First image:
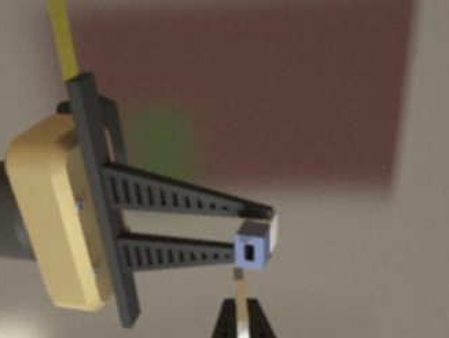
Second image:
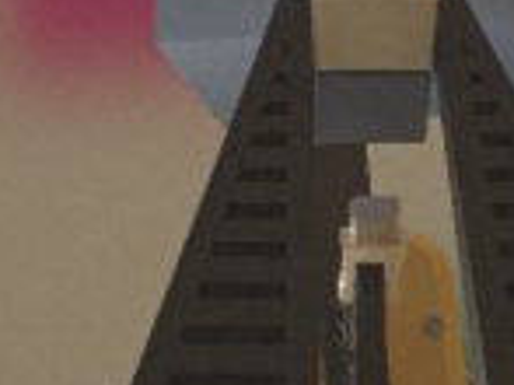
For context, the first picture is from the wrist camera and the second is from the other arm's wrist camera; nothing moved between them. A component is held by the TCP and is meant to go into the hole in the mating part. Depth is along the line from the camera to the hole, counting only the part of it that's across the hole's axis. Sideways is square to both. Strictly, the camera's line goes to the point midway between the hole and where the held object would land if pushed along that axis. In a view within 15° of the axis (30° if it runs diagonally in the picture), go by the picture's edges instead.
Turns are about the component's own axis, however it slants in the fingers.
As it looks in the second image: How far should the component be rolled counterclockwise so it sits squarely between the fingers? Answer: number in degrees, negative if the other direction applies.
2
